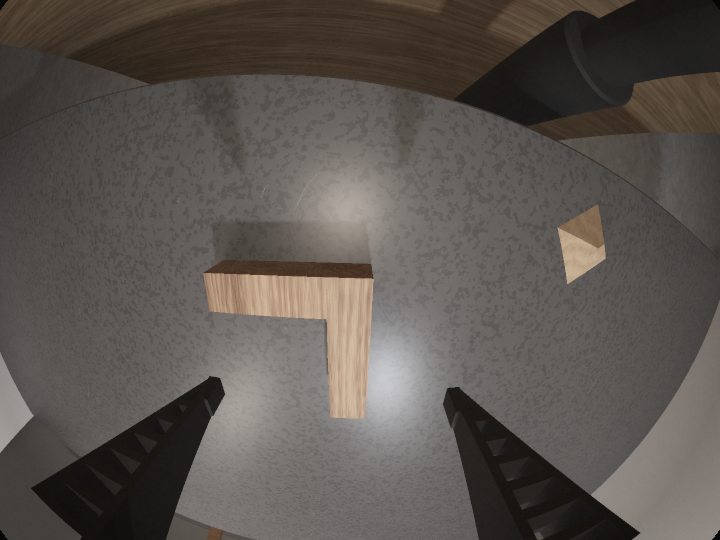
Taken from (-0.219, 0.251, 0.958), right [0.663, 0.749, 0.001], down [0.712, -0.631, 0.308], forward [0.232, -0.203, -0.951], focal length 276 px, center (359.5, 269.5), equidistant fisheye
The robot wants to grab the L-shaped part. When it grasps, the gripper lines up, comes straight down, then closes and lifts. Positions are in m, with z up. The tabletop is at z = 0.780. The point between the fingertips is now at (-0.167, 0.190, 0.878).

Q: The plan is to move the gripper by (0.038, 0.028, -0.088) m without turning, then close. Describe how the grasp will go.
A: A finger hits the L-shaped part on the way in.

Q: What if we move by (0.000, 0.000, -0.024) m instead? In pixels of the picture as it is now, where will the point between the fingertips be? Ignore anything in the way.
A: (334, 361)

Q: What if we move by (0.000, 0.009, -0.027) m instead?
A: (349, 347)

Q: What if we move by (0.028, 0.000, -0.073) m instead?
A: (370, 343)

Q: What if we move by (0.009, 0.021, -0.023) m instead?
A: (382, 351)

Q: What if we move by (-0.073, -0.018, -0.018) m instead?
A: (190, 279)

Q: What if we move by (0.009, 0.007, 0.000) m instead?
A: (358, 401)

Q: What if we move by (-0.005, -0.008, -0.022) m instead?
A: (314, 366)
